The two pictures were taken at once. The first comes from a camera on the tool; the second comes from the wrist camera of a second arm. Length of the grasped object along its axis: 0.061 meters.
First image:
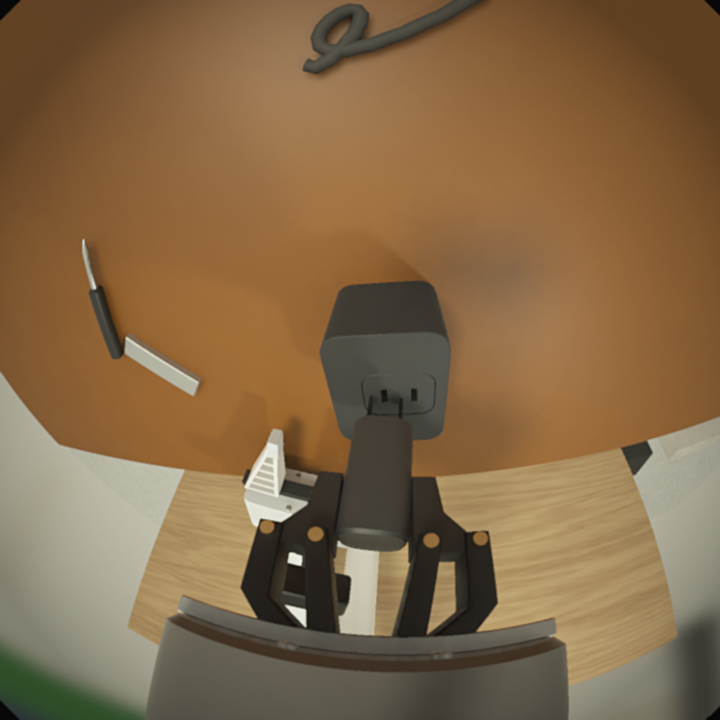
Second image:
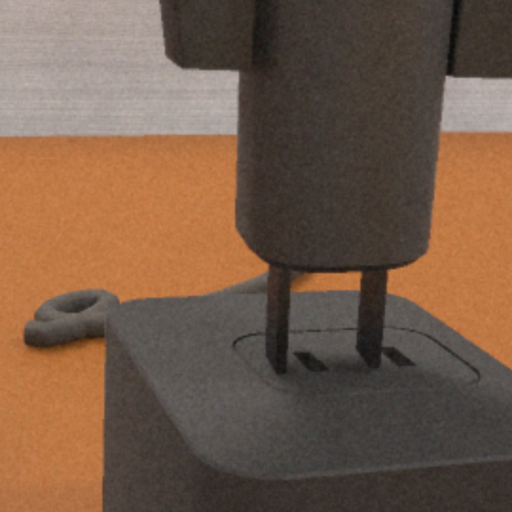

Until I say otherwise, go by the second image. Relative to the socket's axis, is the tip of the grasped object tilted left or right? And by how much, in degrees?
1 deg right
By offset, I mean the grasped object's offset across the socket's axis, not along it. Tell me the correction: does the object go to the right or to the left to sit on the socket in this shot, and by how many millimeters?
To the right, 4.2 millimeters
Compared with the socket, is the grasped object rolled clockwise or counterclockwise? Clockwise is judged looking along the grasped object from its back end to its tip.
Clockwise
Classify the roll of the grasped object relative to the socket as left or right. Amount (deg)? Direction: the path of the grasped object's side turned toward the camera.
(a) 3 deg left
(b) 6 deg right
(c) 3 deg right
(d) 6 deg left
d
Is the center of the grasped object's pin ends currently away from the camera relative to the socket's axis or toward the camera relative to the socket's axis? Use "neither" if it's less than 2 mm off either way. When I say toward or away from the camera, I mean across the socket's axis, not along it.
Toward
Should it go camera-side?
No.
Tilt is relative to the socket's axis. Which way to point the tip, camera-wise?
Toward the camera.
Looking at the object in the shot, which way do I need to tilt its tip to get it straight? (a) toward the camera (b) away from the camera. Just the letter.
a
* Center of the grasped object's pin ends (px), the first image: [386, 400]
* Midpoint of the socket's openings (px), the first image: [399, 395]
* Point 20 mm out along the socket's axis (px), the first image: [399, 433]
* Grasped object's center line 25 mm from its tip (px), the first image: [381, 450]
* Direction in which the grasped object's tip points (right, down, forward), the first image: [0.12, -0.66, 0.74]
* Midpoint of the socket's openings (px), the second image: [353, 358]
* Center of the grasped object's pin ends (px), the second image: [321, 363]
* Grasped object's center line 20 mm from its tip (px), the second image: [330, 218]
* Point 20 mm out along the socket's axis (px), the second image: [367, 215]
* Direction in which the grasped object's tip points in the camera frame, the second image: [-0.02, 0.91, 0.41]
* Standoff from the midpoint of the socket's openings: 0.6 mm
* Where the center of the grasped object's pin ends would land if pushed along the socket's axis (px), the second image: [321, 367]
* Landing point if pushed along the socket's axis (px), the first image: [386, 399]
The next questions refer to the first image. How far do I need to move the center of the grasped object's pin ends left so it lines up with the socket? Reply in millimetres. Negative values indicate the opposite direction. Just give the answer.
-5.5
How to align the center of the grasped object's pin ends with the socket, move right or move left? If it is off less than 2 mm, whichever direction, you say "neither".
Right
